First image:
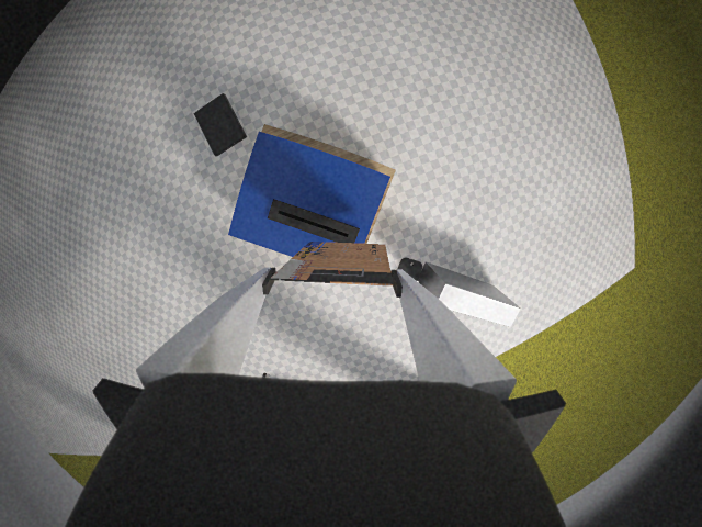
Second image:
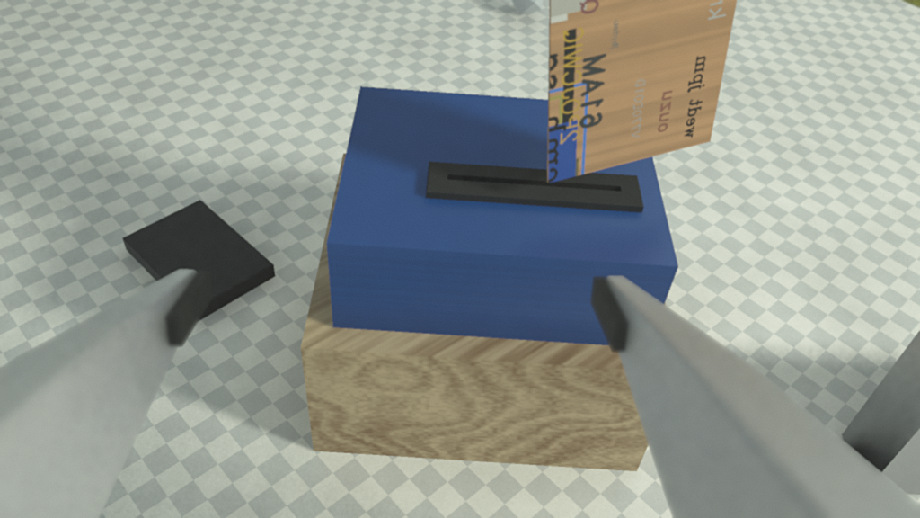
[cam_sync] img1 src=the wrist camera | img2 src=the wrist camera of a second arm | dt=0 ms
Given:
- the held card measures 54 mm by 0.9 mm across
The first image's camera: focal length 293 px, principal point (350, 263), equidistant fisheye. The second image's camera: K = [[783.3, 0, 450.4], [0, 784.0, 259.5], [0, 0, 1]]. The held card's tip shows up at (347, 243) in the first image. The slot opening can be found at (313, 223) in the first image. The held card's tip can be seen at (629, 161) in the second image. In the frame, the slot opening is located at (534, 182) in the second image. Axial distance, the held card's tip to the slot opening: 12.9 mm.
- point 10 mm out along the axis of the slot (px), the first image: (311, 226)
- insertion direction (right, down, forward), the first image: [-0.05, -0.31, 0.95]
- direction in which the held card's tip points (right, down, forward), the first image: [0.07, -0.26, 0.96]
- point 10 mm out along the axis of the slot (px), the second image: (538, 157)
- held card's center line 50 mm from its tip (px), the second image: (646, 8)
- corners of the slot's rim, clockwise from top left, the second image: (447, 174), (620, 186), (621, 191), (447, 179)
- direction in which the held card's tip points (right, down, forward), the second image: [0.08, 0.71, 0.70]
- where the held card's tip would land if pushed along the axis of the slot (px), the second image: (621, 194)
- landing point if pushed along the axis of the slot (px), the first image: (346, 239)

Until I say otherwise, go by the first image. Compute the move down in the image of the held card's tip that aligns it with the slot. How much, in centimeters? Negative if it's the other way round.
-1.22

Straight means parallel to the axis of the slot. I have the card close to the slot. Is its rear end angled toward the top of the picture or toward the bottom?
Top

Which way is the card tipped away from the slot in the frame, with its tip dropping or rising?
dropping

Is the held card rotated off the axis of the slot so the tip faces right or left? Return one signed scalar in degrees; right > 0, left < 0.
6.9

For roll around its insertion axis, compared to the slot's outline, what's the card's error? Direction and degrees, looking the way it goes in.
Counterclockwise 19.1°

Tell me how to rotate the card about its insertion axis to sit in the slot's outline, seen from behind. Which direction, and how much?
Clockwise, 19.1 degrees

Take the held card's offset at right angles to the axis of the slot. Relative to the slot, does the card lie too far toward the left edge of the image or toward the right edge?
It lies too far toward the right edge.

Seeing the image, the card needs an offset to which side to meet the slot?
The left
